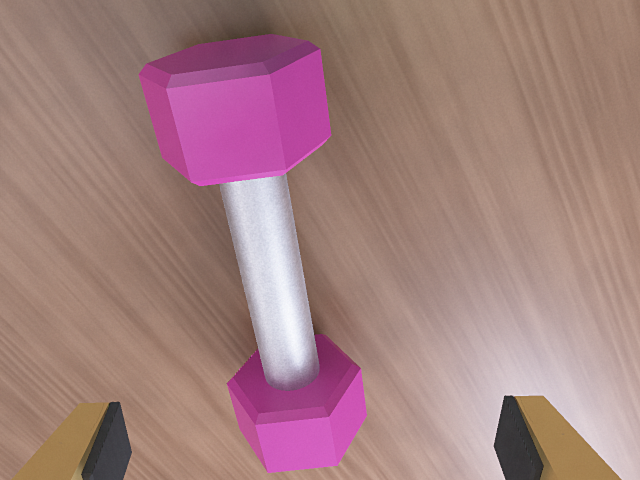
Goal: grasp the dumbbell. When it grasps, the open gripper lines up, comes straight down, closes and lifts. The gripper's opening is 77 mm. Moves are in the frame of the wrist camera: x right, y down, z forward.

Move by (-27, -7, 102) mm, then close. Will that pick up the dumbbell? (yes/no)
no

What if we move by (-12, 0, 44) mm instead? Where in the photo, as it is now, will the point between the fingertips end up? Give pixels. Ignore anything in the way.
(273, 373)

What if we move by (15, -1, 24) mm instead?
(375, 390)

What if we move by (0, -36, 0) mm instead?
(313, 248)

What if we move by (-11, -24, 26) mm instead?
(270, 296)

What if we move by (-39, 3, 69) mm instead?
(196, 364)

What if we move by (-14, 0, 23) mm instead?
(255, 394)
